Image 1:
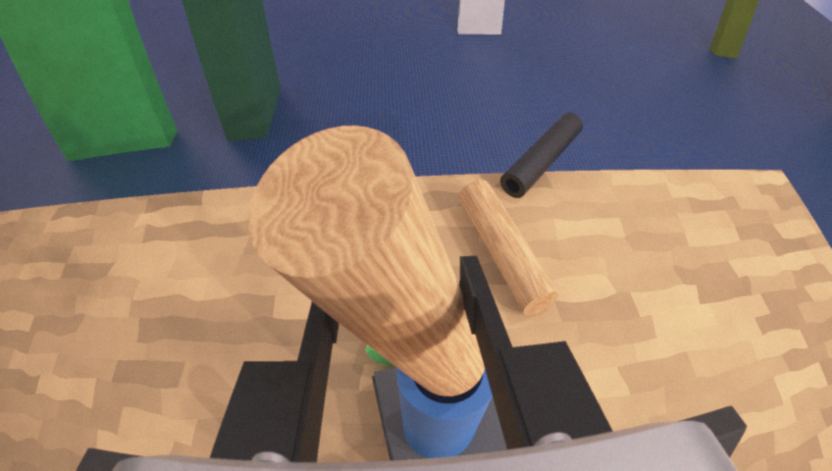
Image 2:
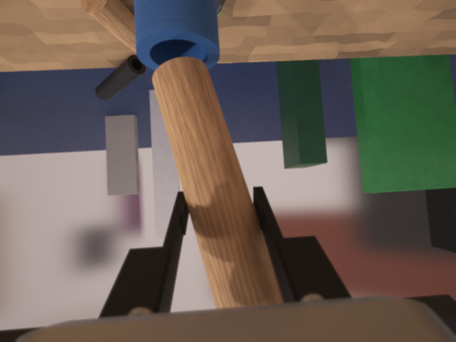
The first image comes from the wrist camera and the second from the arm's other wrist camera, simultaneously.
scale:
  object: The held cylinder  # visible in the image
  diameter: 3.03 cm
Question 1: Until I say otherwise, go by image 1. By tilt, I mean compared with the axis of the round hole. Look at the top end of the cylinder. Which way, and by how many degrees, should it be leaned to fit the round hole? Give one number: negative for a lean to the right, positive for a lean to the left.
-11.3°
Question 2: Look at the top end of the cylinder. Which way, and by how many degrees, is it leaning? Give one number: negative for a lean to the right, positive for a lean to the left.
+11.3°
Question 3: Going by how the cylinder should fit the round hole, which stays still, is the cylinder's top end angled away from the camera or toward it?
The top end is angled 11.8 degrees toward the camera.
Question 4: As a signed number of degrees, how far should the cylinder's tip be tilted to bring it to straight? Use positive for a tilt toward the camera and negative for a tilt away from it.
+11.8°
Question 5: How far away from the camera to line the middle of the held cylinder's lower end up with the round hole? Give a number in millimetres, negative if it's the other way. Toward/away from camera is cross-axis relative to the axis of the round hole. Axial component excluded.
0
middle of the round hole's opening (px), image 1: (447, 370)
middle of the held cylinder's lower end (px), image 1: (449, 359)
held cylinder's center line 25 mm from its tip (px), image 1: (437, 344)
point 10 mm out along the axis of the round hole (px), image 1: (449, 361)
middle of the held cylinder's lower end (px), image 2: (180, 76)
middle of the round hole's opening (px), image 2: (179, 56)
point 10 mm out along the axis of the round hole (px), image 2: (180, 74)
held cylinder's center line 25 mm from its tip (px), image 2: (193, 117)
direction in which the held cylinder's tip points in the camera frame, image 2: [-0.30, -0.93, 0.20]
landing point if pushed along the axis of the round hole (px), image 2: (179, 56)
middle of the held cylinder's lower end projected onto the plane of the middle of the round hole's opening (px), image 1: (447, 369)
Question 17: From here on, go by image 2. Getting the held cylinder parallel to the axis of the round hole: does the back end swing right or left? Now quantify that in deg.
12.5° left
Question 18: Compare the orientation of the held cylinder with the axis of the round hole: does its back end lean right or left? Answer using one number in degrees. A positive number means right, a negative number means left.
12.5
